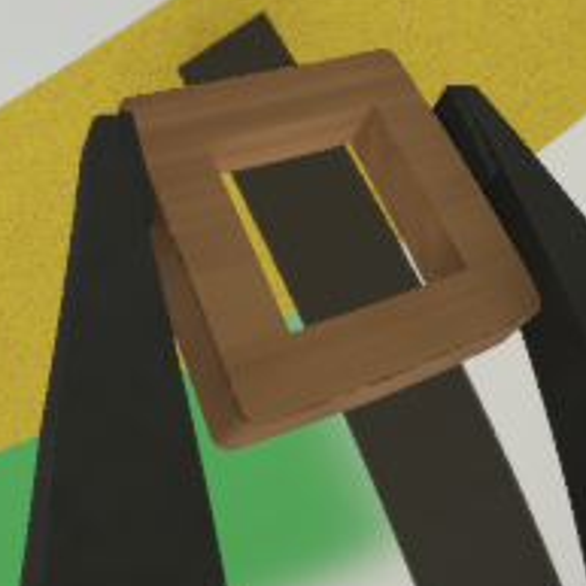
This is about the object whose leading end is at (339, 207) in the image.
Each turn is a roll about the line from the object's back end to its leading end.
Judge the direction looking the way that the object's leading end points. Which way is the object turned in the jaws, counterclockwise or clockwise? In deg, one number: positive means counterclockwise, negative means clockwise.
-7.7
